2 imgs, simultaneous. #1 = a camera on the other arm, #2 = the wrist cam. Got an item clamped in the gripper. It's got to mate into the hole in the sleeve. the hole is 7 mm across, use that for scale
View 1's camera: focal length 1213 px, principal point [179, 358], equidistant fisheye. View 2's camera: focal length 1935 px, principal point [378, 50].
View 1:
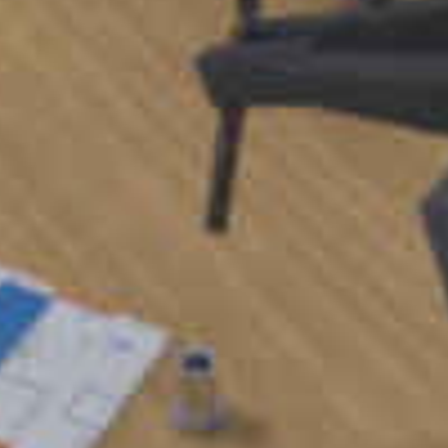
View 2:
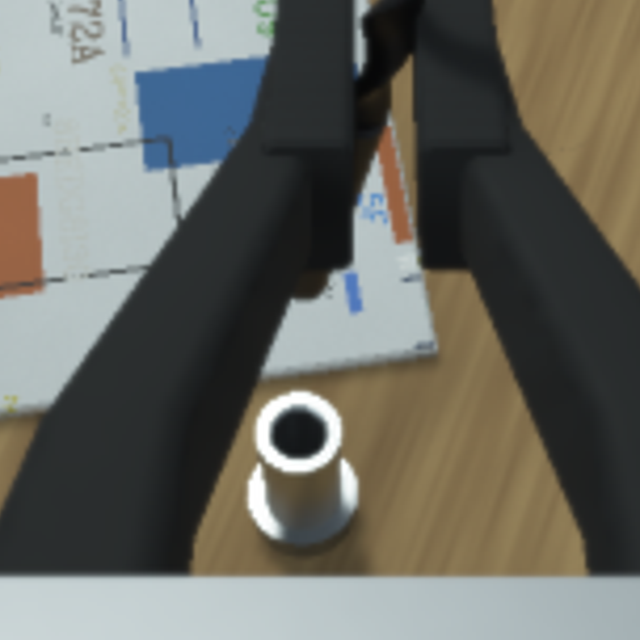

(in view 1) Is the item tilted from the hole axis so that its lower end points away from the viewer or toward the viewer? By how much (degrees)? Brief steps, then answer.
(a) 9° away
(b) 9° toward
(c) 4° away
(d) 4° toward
If it were straight, the item would be seen about 47° from end-on
It's seen about 56° from end-on
Its top leans 56 - 47 = 9° away from the viewer, so its lower end points toward the viewer
Answer: b

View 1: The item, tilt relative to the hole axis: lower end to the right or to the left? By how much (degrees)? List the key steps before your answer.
Lower end at [215, 229]
50 mm back along its center line: [243, 37]
If it were straight, that would be at [216, 54]
The difference has a component of 28.1 px to the right
At about 4.77 px/mm, that's 28.1 / 4.77 = 5.9 mm
Its top leans asin(5.9 / 50) = 7° that way, so its lower end points to the left
Answer: left, 7°

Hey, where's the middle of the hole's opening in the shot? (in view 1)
[197, 360]

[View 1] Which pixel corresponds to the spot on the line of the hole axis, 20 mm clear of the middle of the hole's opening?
[196, 309]

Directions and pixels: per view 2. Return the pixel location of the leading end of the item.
[301, 281]

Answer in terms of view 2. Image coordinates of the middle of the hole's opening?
[298, 432]

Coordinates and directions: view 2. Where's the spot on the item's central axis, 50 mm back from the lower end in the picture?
[393, 16]

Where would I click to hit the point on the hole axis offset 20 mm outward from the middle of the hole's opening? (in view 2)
[293, 363]

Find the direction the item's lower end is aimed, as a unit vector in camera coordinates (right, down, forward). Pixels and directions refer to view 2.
[-0.20, 0.58, 0.79]

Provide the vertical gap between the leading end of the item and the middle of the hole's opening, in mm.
48.2 mm

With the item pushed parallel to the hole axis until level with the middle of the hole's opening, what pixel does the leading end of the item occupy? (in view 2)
[312, 461]

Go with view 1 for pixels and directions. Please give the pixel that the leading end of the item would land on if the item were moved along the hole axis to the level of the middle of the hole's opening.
[214, 363]
